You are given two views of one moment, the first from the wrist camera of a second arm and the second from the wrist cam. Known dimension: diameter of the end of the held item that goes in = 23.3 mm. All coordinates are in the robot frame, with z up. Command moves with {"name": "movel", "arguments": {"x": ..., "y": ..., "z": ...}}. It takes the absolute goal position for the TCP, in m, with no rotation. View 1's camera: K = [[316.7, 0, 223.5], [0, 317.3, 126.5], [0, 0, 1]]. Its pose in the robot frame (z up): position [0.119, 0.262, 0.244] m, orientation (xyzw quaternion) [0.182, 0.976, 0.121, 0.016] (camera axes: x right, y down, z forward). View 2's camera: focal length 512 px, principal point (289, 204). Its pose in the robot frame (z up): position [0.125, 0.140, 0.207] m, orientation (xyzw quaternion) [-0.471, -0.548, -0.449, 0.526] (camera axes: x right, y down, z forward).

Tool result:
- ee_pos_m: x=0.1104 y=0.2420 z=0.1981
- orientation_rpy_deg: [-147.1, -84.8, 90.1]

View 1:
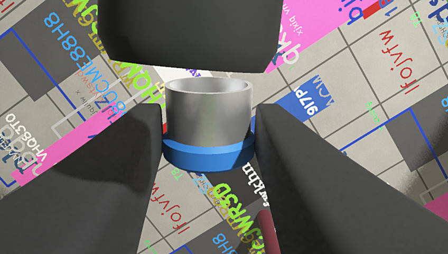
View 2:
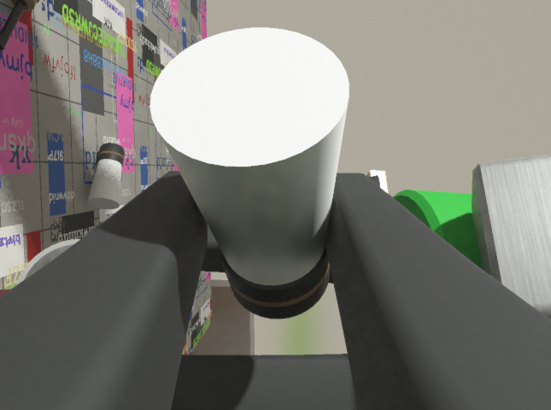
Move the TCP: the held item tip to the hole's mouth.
{"name": "movel", "arguments": {"x": 0.1127, "y": 0.2503, "z": 0.1437}}
